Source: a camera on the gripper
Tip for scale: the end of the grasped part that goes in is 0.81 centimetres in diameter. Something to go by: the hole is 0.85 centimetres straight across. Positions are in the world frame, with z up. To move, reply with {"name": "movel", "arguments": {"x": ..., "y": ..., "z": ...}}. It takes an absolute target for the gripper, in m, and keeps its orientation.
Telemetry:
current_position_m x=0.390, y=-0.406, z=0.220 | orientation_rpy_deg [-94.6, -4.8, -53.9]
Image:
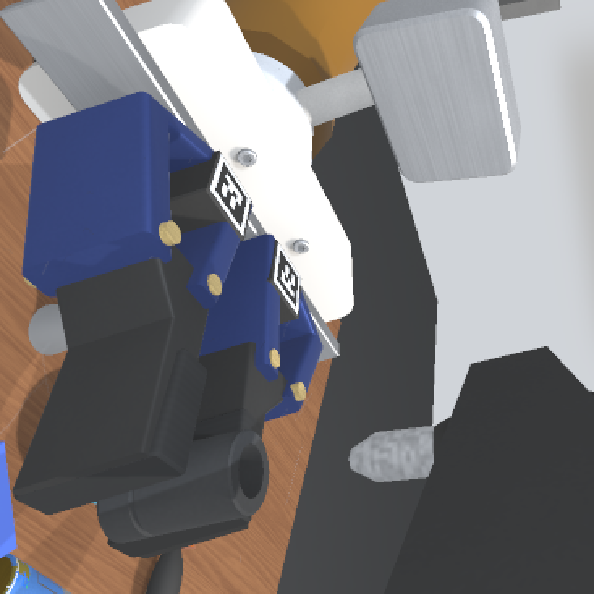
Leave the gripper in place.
{"name": "movel", "arguments": {"x": 0.390, "y": -0.406, "z": 0.220}}

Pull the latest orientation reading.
[-94.6, -4.8, -53.9]
